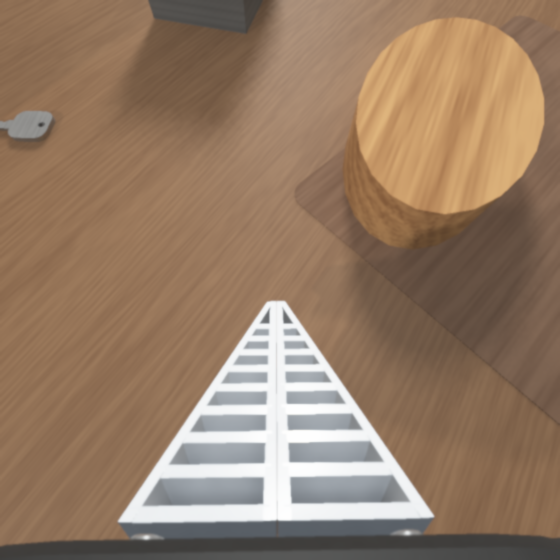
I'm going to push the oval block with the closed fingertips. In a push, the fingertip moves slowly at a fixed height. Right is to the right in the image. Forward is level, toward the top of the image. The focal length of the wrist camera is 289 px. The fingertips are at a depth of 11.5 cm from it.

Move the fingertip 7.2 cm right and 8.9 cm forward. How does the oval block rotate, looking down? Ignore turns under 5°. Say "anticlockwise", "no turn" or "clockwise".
no turn

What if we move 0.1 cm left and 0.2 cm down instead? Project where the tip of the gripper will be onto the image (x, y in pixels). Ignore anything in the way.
(274, 310)

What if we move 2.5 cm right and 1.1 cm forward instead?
(337, 283)

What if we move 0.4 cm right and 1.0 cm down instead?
(285, 316)

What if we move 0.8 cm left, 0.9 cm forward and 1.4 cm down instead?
(259, 298)
